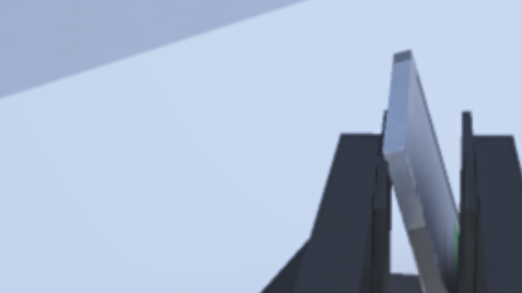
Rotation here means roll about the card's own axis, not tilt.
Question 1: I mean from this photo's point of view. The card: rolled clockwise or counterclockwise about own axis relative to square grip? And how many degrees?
counterclockwise, 17°
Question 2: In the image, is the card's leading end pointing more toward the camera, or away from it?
away
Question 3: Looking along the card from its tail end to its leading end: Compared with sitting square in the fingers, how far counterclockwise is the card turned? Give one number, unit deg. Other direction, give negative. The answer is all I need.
17
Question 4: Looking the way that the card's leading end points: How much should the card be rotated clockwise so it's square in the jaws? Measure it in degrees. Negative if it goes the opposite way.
17
